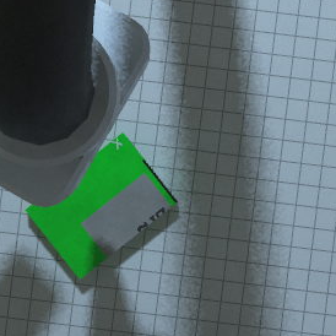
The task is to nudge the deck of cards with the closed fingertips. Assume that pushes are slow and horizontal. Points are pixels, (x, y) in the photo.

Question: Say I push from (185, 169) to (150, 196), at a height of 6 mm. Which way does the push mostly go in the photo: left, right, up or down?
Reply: left

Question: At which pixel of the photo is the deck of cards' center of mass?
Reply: (101, 205)

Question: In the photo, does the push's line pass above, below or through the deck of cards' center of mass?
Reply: Below it

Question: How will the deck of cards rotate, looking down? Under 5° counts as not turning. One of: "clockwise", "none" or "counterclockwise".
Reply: clockwise
